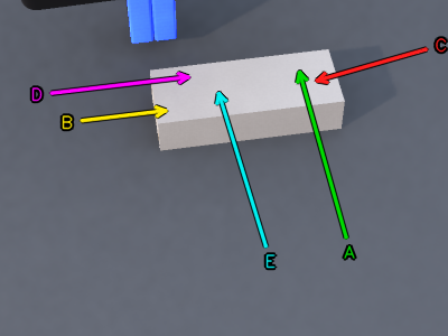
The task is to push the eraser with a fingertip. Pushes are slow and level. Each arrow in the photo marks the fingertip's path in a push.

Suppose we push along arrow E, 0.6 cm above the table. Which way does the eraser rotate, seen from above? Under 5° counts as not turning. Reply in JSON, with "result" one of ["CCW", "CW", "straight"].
{"result": "CW"}
